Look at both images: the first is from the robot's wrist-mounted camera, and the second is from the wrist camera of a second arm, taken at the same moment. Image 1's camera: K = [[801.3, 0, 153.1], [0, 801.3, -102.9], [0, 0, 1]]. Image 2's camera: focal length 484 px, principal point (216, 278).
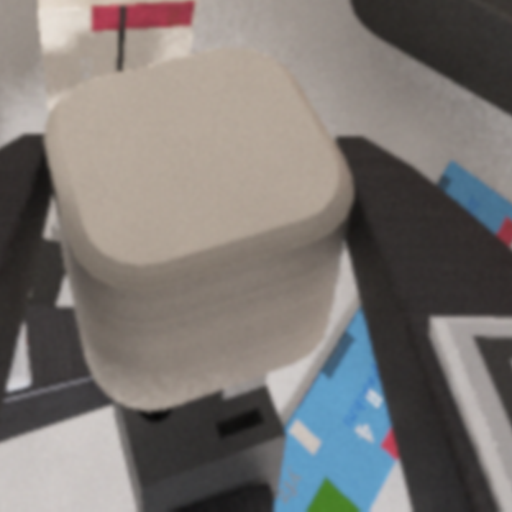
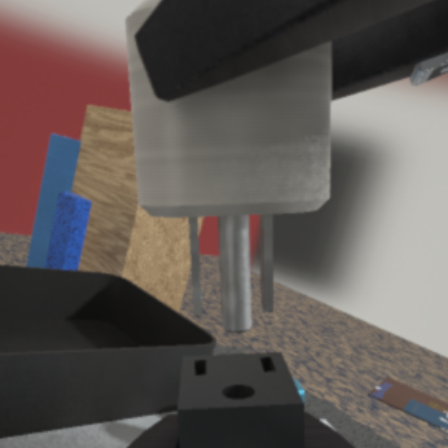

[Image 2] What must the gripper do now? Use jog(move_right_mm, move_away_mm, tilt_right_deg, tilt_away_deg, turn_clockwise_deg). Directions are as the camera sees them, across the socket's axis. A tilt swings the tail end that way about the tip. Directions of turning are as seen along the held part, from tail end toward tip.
jog(0.0, -0.1, 0, 0, 0)
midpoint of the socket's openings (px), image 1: (192, 389)
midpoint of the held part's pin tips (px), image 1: (192, 354)
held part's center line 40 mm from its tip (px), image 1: (192, 179)
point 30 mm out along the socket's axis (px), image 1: (191, 279)
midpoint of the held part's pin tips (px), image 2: (234, 318)
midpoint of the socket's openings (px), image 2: (235, 377)
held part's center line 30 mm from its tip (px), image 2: (228, 138)
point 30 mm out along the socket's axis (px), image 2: (230, 206)
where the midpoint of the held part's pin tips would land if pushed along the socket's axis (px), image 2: (236, 376)
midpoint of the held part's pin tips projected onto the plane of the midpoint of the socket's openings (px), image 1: (192, 390)

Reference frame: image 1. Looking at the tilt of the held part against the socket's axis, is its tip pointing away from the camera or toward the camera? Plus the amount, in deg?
0°
